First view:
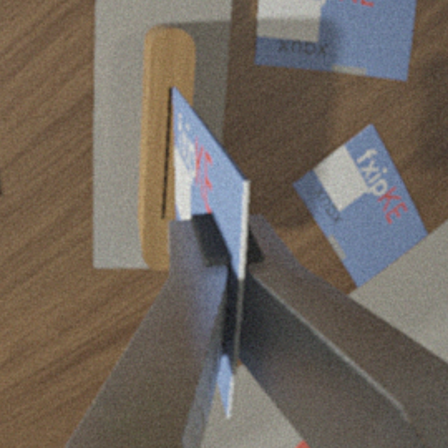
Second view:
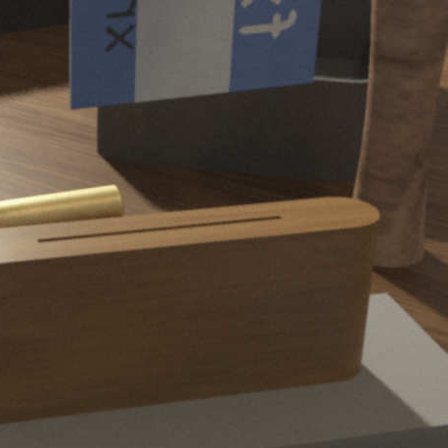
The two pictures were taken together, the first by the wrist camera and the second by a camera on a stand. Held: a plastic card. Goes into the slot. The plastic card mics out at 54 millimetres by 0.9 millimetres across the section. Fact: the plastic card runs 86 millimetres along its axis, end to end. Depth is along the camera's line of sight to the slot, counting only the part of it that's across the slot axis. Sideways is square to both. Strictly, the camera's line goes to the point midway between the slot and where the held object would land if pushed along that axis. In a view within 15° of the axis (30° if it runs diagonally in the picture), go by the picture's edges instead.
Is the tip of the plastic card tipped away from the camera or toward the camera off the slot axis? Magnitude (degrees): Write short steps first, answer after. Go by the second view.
If it were straight, the plastic card would be seen about 71° from end-on
It's seen about 71° from end-on
Its rear end leans 71 - 71 = 0°
Final answer: 0°
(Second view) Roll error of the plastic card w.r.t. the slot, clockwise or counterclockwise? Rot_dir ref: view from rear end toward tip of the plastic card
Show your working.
Across its tip, its midline runs from (76, 108) to (306, 83)
Matched to the slot, that would run from (73, 105) to (310, 86)
So it's rolled about 5° counterclockwise
Final answer: counterclockwise
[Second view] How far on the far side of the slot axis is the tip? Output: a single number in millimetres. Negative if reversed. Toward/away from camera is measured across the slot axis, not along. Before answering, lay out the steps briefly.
The second view: tip at (194, 95), slot at (161, 228)
The first view: tip at (176, 165), slot at (167, 155)
Let g be the gap along the axis, d the offset away from the second view's camera, and s the offset to the right in the second view
s ≈ 5.7 mm
In the second view it looks 27.7 mm out along the axis: 0.91 g + 0.41 d = 27.7
In the first view it looks 2.0 mm across the axis (right is positive): -0.77 d + 0.63 s = 2.0
Solving: g = 29.5 mm, d = 2.1 mm
Final answer: 2.1
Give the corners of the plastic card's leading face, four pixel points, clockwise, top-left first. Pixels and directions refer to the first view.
(173, 90), (176, 90), (179, 233), (176, 233)
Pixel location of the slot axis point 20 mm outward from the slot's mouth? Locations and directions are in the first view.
(172, 172)
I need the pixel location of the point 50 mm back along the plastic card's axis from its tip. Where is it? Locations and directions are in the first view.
(204, 232)
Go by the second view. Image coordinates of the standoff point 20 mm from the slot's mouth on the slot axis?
(164, 141)
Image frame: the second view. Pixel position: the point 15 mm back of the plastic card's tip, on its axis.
(198, 24)
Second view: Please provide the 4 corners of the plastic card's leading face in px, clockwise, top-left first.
(75, 108), (305, 82), (307, 83), (77, 109)
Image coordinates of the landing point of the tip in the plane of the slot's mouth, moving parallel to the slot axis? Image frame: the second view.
(188, 225)
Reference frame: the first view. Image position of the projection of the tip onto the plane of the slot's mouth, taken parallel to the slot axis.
(167, 141)
